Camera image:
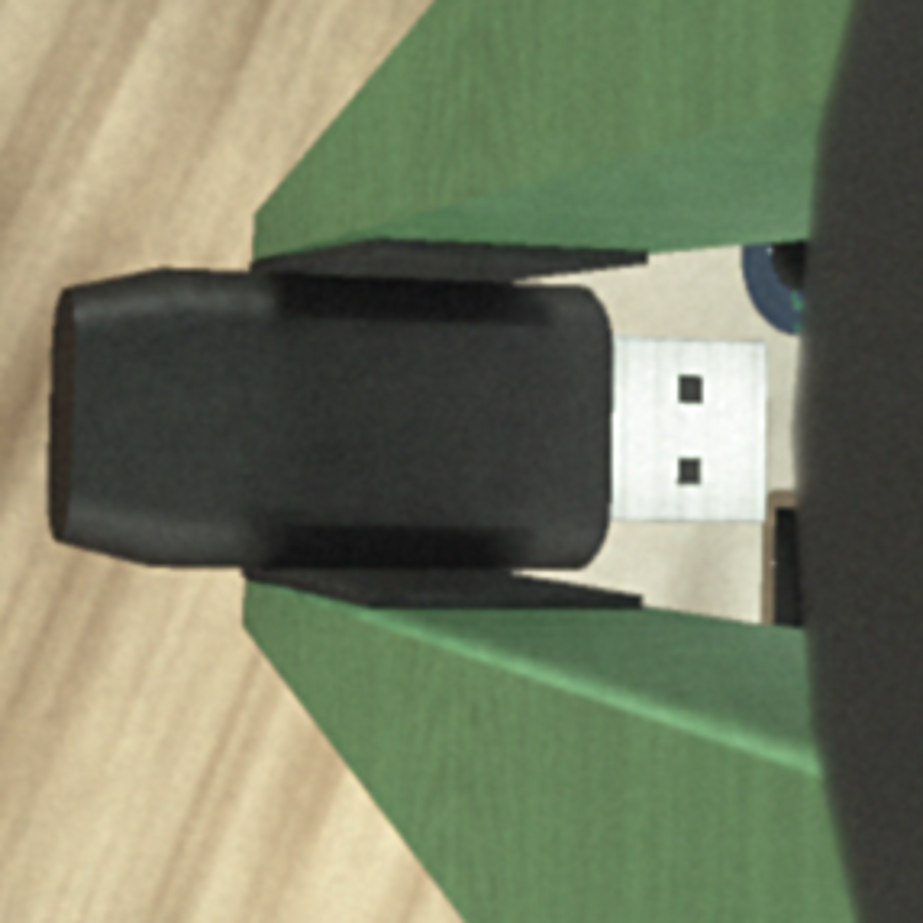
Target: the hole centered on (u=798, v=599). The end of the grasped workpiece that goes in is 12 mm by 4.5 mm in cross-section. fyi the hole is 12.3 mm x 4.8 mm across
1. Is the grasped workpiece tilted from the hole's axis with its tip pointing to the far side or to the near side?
Near side

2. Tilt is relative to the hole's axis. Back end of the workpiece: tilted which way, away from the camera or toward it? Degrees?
Away from the camera, 15.4°
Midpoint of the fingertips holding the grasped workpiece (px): [364, 422]
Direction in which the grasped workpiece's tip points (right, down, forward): [0.95, 0.05, 0.29]
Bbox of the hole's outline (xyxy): [771, 505, 825, 696]

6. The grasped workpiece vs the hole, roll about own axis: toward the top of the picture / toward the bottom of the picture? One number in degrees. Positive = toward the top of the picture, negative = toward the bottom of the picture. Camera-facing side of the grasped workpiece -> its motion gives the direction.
-0.5

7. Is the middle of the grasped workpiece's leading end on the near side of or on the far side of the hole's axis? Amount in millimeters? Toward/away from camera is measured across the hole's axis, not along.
Far side, 1 mm

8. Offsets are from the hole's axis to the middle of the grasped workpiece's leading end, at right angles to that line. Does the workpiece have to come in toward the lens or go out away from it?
in
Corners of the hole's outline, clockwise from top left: [774, 505], [825, 508], [822, 696], [771, 689]

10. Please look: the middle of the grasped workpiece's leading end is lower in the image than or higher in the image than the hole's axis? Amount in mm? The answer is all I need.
Higher, 11 mm
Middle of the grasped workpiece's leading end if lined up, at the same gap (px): [760, 599]
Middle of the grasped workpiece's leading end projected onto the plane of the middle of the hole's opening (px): [790, 433]
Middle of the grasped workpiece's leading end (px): [752, 431]
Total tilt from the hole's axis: 15.4°
